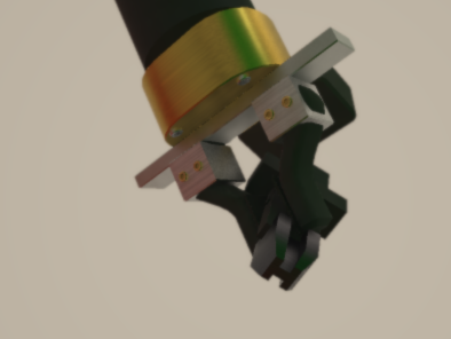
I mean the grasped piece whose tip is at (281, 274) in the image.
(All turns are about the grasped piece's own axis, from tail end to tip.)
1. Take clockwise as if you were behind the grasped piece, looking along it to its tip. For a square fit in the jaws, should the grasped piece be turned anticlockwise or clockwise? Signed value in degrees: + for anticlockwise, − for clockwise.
20

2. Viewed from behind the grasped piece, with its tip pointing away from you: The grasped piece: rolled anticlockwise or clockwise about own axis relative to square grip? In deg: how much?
clockwise, 20 degrees

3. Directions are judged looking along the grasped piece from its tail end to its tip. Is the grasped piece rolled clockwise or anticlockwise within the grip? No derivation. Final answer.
clockwise
